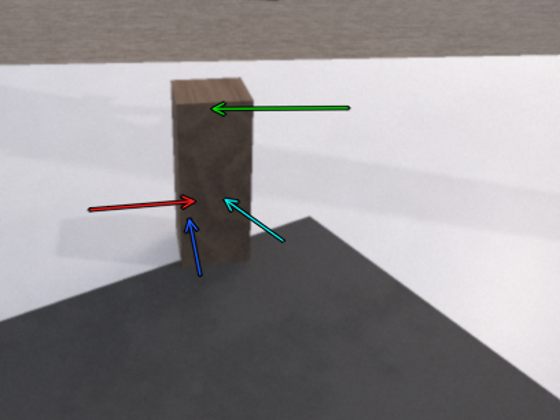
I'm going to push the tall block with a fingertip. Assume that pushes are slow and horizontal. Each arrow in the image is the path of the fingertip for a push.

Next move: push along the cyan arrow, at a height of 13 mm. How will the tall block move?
It slides, and turns counterclockwise by about 65° (seen from above).
